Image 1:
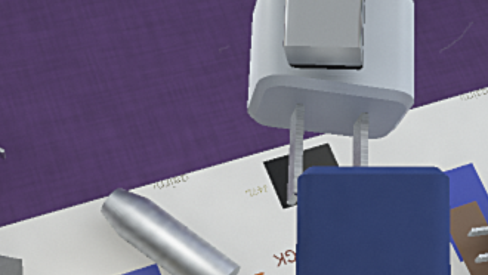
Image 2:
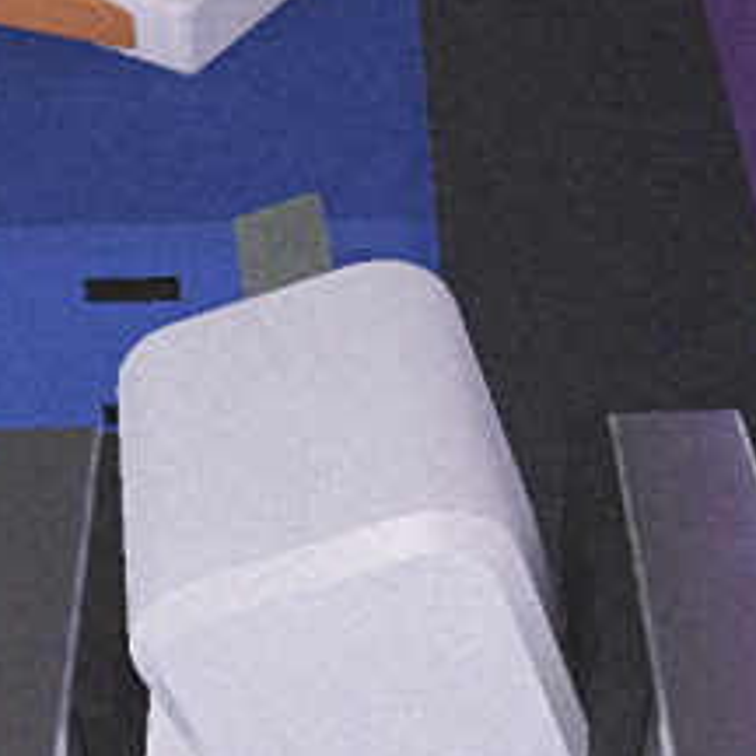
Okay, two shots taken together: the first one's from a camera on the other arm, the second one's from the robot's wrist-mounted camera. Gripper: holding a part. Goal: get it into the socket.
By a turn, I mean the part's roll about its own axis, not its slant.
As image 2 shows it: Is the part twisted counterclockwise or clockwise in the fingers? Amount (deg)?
17° counterclockwise
